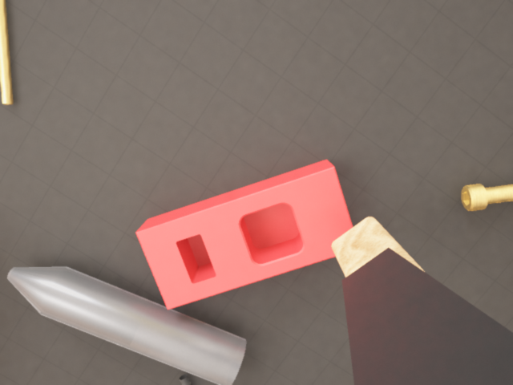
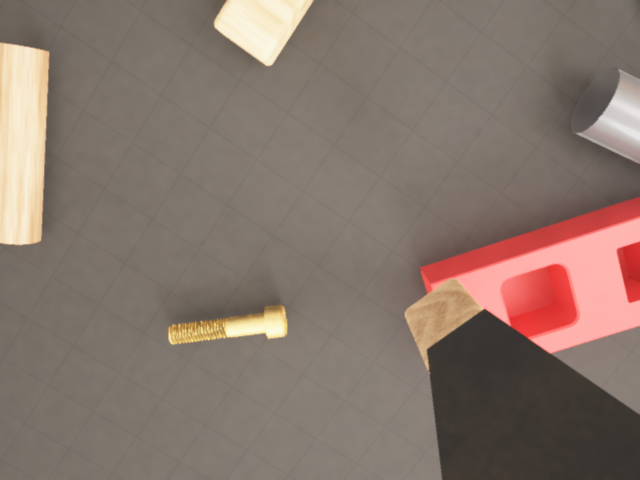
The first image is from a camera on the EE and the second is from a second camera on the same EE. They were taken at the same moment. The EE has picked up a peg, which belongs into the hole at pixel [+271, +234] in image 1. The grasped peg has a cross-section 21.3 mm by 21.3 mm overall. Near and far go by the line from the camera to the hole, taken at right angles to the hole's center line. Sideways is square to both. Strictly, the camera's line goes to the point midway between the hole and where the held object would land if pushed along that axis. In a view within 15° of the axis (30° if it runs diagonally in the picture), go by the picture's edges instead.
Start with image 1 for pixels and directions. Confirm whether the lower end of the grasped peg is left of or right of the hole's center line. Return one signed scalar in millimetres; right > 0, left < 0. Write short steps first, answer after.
Leading end at x=364, y=248, hole at x=271, y=234
Gap along the axis ≈ 16.5 mm
Pushed straight in, it lands at x=355, y=235
Its miss has a component of 77.6 px right
Scale that way ≈ 2.23 px/mm
Offset = 77.6 / 2.23 = 34.8 mm
So: 34.8

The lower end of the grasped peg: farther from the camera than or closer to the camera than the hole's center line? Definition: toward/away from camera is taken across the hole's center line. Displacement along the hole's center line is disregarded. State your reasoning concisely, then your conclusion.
Image 1: leading end at x=364, y=248, hole at x=271, y=234
Image 2: leading end at x=445, y=317, hole at x=540, y=302
Let g be the gap along the axis, d the offset away from image 1's camera, and s the offset to the right in image 1
s ≈ 34.8 mm
In image 1 it looks 9.0 mm out along the axis: 0.31 g + 0.91 d - 0.27 s = 9.0
In image 2 it looks -18.2 mm out along the axis: 0.47 g - 0.77 d - 0.42 s = -18.2
Solving: g = 16.4 mm, d = 14.6 mm
So: farther

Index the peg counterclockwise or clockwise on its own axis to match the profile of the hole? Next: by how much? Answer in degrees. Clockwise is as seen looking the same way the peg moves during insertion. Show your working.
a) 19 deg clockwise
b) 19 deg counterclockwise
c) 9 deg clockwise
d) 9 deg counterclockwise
Across its leading end, its midline runs from x=345, y=261 to x=383, y=234
Matched to the hole, that would run from x=342, y=255 to x=386, y=241
So it's rolled about 19° counterclockwise
So: a
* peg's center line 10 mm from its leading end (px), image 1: x=370, y=256
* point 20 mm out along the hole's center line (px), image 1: x=273, y=250
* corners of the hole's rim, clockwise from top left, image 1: x=237, y=218, x=289, y=201, x=305, y=250, x=255, y=266
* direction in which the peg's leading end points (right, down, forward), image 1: [0.00, -0.21, 0.98]
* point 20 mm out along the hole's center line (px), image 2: x=563, y=322
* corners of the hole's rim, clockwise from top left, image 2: x=498, y=282, x=564, y=261, x=580, y=322, x=515, y=342
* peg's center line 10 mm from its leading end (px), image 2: x=452, y=328
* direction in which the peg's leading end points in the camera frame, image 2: [0.00, -0.21, 0.98]
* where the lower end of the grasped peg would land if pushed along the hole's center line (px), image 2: x=435, y=301

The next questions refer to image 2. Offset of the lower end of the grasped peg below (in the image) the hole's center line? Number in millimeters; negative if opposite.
-0.5
